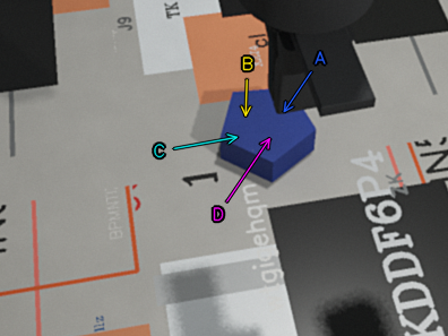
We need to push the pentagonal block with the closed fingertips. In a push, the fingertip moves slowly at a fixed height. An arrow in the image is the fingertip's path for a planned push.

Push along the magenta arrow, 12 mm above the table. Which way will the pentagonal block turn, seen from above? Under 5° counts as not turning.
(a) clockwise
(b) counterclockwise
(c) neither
b
